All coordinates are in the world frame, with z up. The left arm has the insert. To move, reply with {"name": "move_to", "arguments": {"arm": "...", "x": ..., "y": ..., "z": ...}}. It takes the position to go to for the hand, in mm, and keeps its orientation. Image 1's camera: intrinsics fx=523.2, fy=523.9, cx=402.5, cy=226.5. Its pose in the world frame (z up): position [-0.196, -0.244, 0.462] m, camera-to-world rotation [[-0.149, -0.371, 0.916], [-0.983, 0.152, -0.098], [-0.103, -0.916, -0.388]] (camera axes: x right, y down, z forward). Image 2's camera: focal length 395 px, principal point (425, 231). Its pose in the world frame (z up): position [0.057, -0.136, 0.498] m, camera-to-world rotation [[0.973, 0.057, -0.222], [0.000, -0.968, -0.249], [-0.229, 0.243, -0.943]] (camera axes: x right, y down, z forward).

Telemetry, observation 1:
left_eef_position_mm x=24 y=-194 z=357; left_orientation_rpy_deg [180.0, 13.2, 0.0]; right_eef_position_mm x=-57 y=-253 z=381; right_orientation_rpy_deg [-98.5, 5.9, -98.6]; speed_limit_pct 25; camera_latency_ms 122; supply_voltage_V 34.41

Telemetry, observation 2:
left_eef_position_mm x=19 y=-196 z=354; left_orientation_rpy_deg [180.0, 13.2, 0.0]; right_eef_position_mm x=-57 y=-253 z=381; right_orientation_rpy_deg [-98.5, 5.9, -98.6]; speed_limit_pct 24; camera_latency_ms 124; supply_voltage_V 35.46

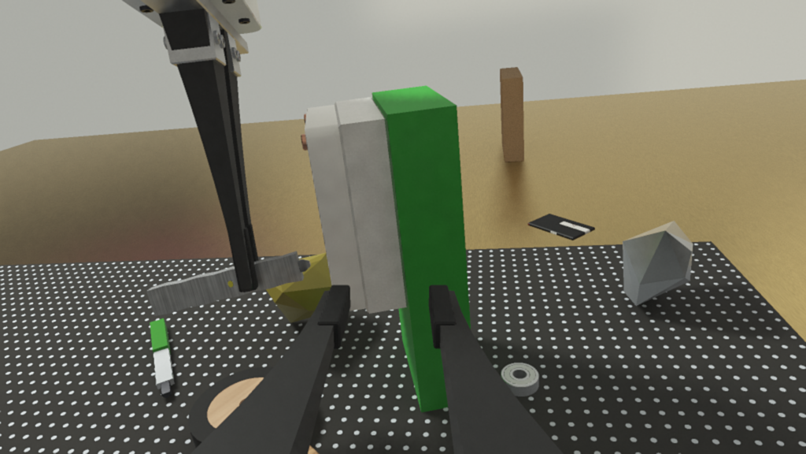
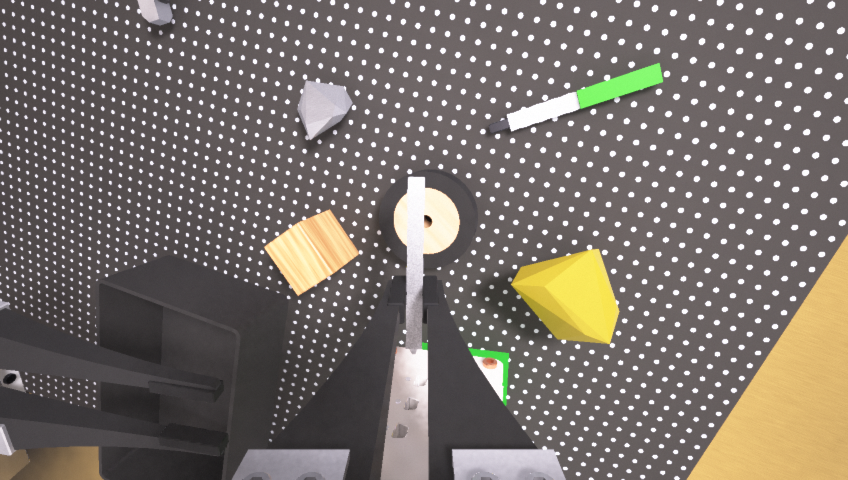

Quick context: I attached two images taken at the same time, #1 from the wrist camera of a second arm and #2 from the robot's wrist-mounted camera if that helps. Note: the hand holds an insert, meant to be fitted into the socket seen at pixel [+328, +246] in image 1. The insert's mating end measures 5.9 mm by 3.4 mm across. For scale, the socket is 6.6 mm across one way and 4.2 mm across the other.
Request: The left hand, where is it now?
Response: x=19 y=-196 z=354
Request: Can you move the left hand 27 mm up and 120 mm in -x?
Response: {"name": "move_to", "arguments": {"arm": "left", "x": -101, "y": -196, "z": 381}}
